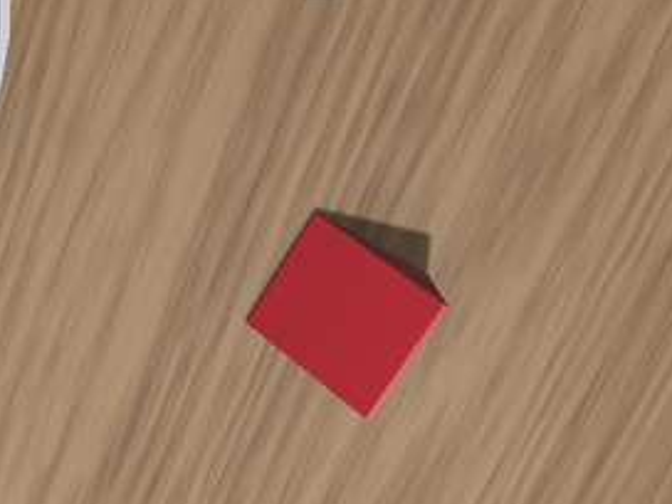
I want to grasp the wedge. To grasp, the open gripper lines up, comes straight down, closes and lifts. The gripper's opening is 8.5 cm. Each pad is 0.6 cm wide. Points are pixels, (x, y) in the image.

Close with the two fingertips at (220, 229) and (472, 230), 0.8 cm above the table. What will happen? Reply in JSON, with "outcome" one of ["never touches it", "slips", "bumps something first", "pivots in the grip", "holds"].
{"outcome": "slips"}
